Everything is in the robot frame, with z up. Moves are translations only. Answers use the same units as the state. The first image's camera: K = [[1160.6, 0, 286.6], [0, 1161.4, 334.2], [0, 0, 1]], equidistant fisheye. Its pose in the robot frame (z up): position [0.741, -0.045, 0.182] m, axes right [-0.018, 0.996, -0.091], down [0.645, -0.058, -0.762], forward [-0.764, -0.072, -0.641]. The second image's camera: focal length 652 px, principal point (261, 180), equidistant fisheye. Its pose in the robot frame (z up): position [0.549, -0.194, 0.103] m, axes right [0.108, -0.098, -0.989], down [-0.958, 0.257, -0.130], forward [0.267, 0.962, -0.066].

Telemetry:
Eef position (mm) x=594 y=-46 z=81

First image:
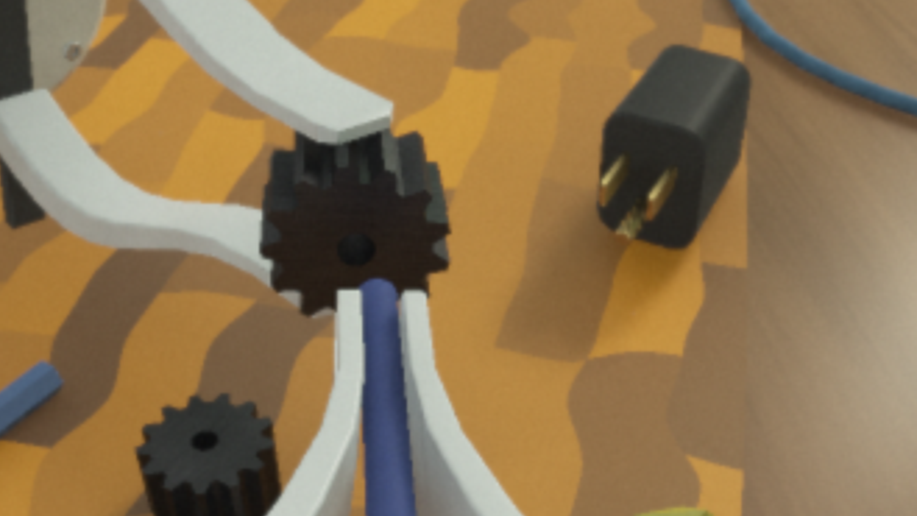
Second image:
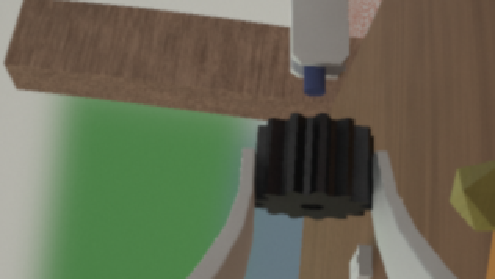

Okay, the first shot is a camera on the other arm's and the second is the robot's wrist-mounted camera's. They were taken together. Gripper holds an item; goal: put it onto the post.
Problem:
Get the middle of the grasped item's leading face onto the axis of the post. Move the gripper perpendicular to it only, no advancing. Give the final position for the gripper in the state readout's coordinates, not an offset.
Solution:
x=594 y=-43 z=81

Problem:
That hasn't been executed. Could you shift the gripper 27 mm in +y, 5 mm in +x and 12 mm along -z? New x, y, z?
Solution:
x=599 y=-19 z=69
